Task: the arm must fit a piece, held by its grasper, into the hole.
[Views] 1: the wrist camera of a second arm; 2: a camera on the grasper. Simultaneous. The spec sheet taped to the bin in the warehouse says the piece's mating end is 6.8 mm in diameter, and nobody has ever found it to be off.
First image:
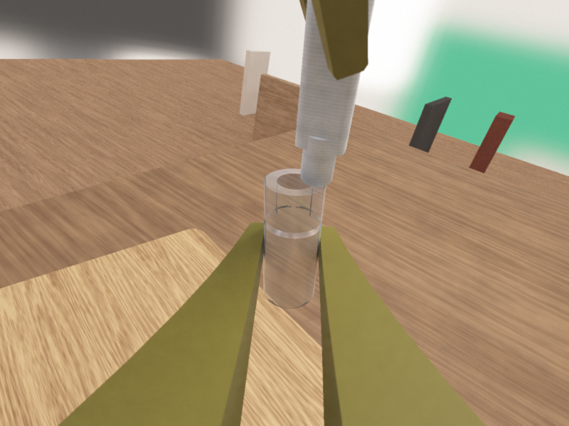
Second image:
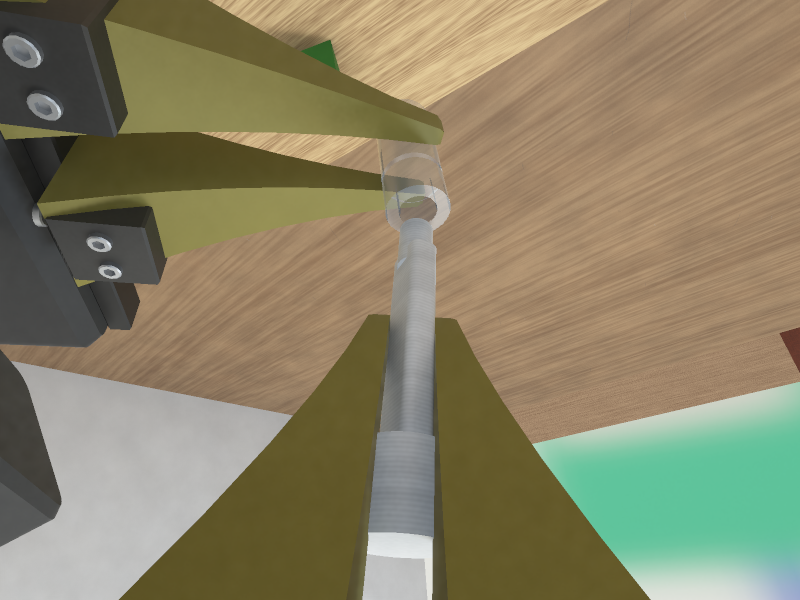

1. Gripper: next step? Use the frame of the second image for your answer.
Swing the piece's rear end 8.9° right, pivoting on its tip. Shift the piece 1.0 mm right and 4.3 mm to the near side. Then slide it straight in.

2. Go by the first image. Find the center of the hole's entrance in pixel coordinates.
(295, 181)

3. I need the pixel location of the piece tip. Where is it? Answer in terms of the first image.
(316, 178)

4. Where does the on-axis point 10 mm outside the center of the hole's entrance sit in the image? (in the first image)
(297, 135)

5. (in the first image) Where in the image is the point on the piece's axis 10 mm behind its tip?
(322, 135)

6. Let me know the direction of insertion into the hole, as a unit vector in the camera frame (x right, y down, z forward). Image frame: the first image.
[-0.04, 0.86, 0.51]

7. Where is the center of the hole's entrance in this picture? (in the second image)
(418, 211)

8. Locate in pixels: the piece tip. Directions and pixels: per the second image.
(416, 229)

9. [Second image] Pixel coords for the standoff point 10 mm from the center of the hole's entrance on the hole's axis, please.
(424, 246)

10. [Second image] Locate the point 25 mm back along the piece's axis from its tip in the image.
(411, 329)

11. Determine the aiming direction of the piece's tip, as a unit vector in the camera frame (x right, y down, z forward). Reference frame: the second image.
[0.06, -0.78, 0.62]

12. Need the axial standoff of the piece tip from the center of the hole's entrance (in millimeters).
0.7

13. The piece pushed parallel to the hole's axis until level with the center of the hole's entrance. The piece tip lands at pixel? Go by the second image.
(416, 227)

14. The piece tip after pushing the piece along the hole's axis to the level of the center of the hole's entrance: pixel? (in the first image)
(315, 181)

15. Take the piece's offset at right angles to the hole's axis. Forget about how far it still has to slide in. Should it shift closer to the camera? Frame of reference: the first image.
Yes
